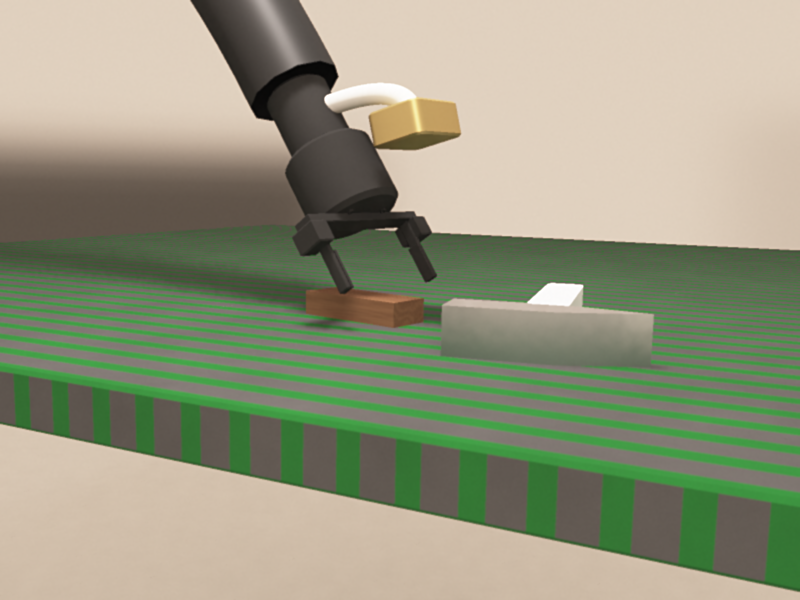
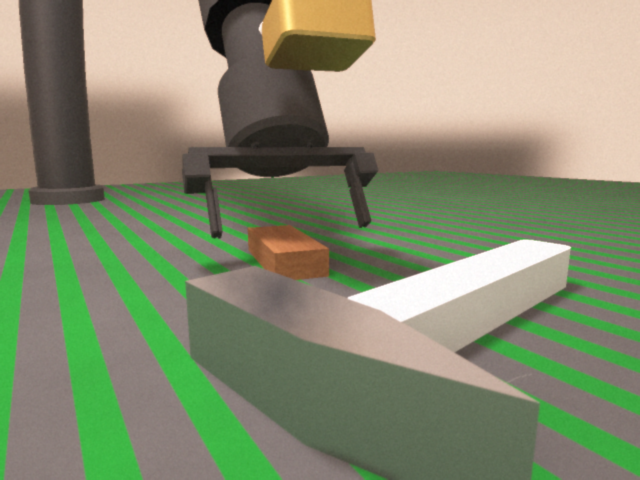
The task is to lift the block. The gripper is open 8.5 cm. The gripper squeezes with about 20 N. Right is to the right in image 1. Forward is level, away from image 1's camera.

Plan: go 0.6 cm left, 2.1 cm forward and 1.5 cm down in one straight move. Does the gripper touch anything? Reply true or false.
false
